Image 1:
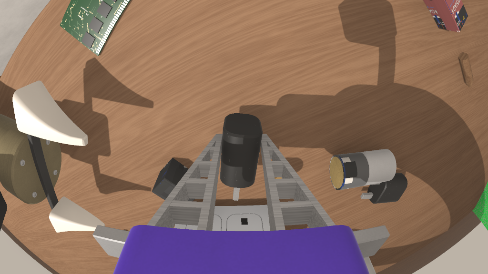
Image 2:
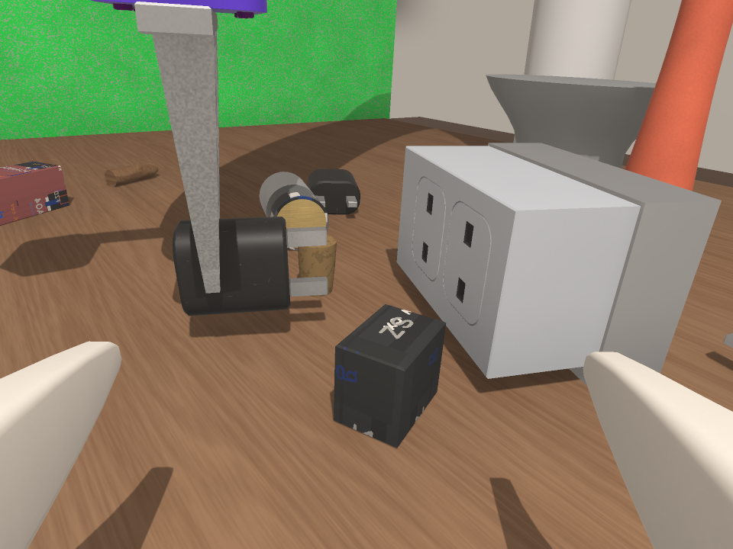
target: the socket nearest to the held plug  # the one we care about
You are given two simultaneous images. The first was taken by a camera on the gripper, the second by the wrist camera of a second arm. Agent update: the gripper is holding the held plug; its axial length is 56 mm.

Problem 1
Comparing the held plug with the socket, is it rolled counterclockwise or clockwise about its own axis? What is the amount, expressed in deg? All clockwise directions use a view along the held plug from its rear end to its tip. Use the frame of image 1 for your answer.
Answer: 2 deg clockwise
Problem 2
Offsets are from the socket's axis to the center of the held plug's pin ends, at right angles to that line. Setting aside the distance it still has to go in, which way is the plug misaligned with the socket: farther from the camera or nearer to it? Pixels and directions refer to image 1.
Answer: Farther
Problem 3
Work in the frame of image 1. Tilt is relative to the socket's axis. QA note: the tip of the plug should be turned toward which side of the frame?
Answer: Right
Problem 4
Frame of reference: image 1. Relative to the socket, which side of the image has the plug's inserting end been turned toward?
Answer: Left
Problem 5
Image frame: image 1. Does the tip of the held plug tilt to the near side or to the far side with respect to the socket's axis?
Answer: Near side
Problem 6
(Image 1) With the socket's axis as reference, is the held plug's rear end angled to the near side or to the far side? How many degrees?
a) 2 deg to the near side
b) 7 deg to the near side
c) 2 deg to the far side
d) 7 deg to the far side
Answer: c
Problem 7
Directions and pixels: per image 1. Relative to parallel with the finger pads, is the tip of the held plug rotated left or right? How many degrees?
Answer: 5 deg left
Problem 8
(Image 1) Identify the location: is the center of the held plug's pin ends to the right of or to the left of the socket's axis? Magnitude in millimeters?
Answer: 7.5 mm left
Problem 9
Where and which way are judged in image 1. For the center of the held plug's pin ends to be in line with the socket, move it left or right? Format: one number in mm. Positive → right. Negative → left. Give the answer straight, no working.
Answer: 7.5
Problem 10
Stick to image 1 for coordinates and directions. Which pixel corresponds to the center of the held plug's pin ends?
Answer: (235, 188)
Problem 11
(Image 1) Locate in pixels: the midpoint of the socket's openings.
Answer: (245, 230)
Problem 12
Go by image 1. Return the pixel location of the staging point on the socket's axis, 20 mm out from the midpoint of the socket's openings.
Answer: (245, 217)
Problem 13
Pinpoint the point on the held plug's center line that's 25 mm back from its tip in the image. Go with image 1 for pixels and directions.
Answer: (238, 162)
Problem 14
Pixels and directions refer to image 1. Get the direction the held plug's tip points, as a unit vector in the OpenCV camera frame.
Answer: [-0.10, 0.89, 0.45]
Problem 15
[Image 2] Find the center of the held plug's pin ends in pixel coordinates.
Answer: (327, 261)
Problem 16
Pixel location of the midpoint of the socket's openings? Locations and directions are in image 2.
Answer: (427, 228)
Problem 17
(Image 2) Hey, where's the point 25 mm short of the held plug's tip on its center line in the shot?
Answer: (263, 264)
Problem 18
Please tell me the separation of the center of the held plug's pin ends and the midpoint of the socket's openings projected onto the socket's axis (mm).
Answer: 44.8
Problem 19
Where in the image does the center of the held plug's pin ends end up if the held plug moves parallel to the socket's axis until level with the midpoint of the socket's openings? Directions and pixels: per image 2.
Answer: (431, 255)
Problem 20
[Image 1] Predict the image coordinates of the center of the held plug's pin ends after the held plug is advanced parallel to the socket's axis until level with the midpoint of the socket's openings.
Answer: (236, 222)
